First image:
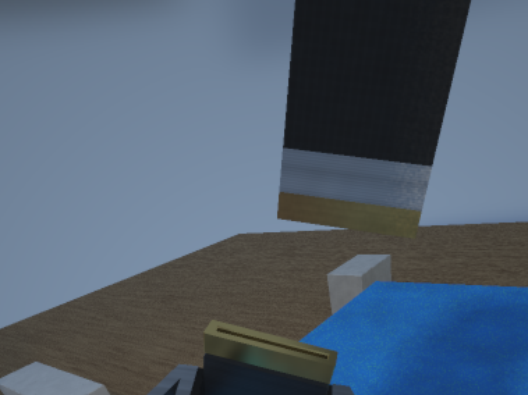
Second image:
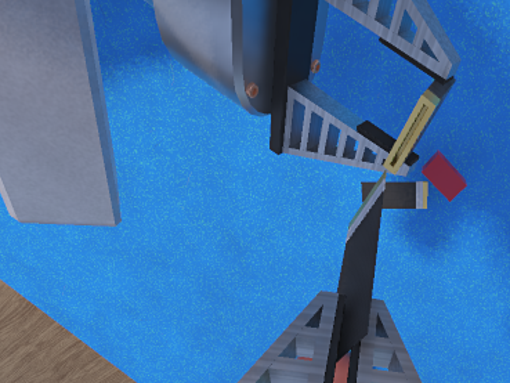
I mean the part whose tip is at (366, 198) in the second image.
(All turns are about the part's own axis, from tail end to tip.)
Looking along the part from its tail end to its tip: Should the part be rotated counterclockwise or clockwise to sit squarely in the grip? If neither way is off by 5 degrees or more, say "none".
Counterclockwise
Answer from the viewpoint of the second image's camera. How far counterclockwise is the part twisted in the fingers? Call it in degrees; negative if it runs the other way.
-22.1
